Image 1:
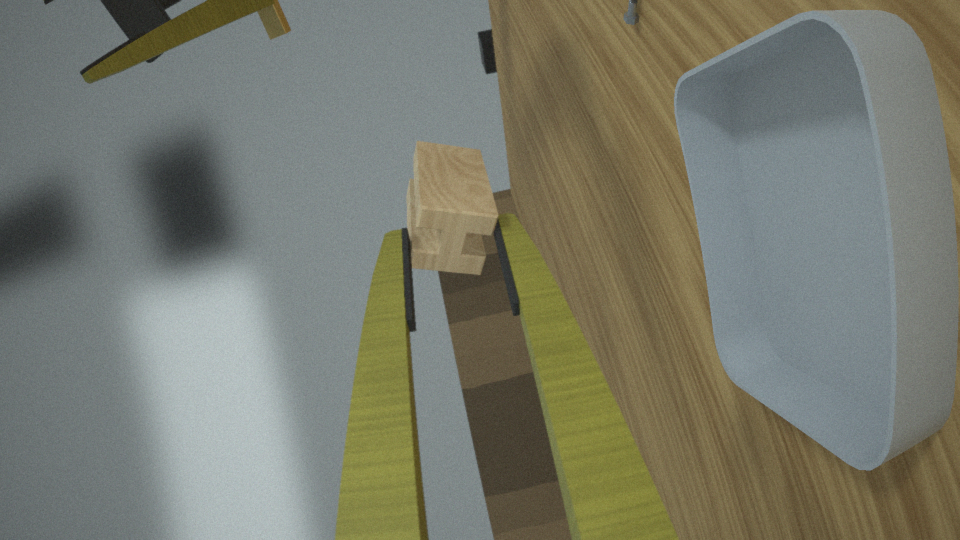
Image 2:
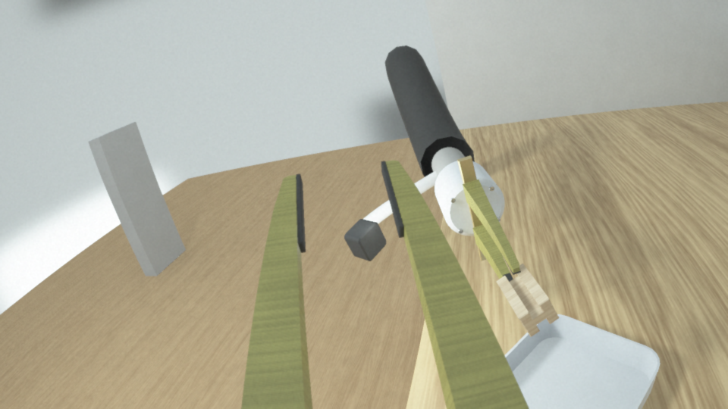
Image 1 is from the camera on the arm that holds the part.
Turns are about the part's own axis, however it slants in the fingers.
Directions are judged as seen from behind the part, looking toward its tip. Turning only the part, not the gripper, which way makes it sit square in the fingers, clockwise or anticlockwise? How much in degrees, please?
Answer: 18 degrees anticlockwise
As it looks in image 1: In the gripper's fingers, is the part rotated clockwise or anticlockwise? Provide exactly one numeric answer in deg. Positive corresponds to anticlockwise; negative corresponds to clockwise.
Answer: -18
